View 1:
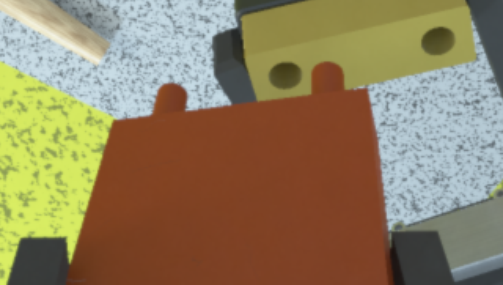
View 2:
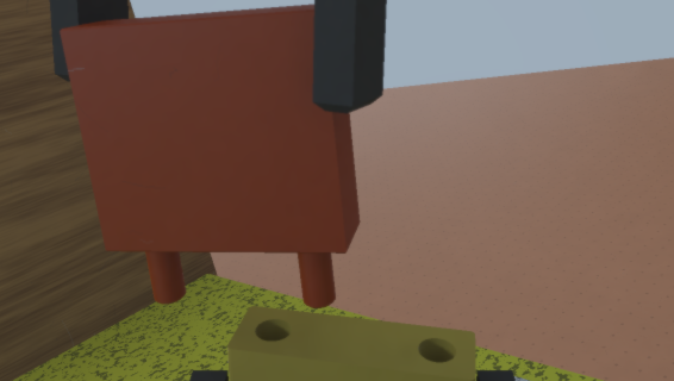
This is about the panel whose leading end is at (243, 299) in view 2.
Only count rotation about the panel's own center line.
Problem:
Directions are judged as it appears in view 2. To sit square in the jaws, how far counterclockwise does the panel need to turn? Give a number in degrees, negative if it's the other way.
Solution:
-13
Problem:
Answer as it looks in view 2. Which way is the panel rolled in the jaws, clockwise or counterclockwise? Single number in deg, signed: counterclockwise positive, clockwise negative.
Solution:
13
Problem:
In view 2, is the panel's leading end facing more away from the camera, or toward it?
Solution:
Away
